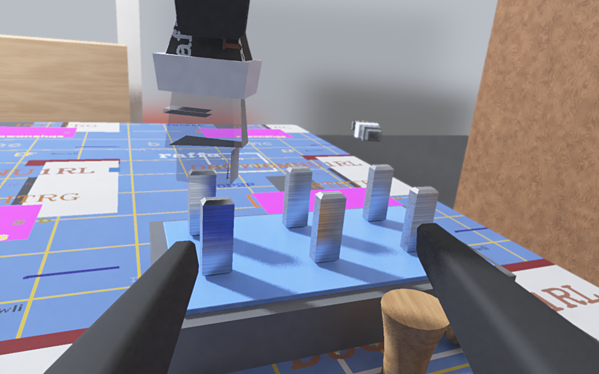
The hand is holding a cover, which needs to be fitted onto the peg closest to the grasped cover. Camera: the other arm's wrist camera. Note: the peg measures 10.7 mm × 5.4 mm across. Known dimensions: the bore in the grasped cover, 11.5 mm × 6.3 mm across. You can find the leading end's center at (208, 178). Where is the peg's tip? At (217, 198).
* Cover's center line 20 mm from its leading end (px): (209, 117)
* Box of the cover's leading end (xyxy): [175, 170, 238, 187]
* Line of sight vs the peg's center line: 70°
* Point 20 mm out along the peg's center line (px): (218, 140)
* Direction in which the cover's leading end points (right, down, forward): [-0.09, 0.94, 0.33]
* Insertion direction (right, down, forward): [-0.08, 0.95, 0.31]
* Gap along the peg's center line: 7.7 mm
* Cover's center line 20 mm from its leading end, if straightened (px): (209, 117)
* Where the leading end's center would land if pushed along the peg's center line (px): (207, 200)

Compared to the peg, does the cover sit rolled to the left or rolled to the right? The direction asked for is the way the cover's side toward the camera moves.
Left

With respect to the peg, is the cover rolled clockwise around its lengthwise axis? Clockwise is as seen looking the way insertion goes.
Yes

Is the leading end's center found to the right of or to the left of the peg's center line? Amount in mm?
3.2 mm left

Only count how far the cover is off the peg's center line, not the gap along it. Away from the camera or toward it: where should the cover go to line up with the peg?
Away from it

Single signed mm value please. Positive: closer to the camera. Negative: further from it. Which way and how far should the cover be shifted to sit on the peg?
-2.3

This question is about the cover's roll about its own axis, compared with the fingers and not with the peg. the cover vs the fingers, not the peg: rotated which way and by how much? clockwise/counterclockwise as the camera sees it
clockwise, 13°

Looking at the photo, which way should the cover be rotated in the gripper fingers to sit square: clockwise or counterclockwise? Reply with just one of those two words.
counterclockwise

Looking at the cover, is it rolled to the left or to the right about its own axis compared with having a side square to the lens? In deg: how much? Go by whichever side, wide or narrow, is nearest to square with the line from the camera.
18° left

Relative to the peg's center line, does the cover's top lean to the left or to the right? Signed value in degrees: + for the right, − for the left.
0
